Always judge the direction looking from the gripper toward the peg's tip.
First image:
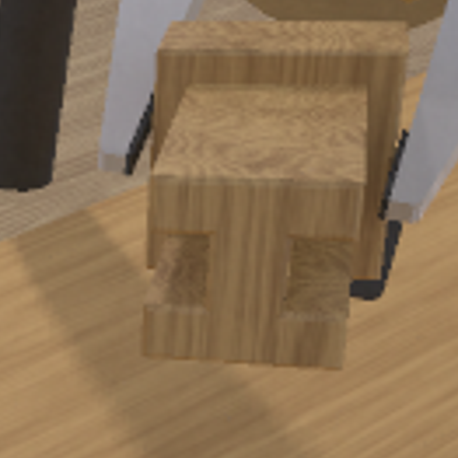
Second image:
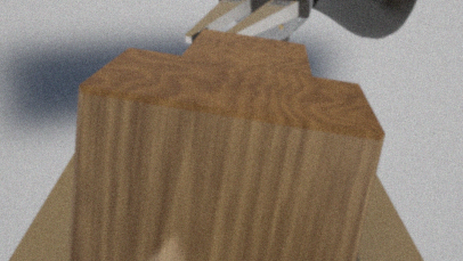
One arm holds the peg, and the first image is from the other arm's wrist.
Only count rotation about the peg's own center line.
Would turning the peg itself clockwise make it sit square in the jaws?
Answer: No
